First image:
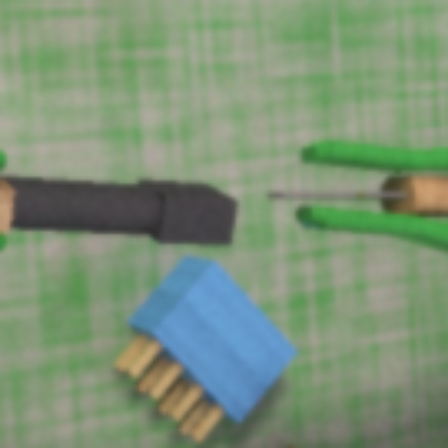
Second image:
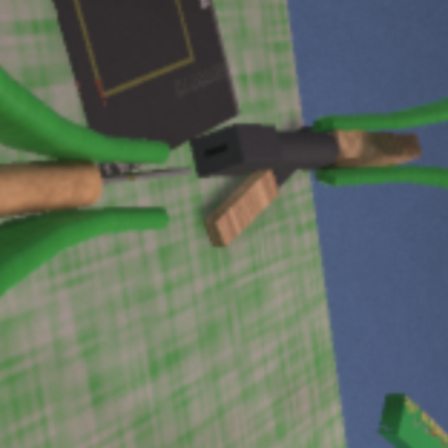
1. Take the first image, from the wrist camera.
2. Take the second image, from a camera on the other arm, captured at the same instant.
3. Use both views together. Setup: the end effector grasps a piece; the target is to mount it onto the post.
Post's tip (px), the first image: (274, 195)
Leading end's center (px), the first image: (219, 214)
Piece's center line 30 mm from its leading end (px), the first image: (39, 204)
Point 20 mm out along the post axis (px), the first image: (163, 194)
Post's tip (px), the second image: (180, 171)
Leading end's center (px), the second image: (215, 150)
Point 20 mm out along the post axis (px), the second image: (248, 163)
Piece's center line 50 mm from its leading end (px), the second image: (353, 150)
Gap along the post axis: 10.1 mm
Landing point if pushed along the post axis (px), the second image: (179, 153)
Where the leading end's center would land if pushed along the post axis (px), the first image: (274, 214)
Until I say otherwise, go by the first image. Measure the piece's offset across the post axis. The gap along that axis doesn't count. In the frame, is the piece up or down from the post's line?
It's down from the line in the frame.
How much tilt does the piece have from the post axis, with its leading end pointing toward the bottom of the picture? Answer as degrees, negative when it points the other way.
3
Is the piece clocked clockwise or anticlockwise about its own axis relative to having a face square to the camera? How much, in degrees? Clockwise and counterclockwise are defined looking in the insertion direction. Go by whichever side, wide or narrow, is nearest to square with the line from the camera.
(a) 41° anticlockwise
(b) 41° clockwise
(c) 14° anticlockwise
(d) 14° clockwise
d
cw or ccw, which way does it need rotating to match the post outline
ccw
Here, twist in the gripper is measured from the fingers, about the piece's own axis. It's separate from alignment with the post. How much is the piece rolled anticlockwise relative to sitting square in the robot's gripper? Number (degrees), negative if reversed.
-15
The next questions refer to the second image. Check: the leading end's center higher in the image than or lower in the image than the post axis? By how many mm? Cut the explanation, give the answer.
Higher, 3.0 mm
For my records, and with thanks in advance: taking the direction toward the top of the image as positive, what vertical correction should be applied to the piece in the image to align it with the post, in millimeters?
-3.0 mm
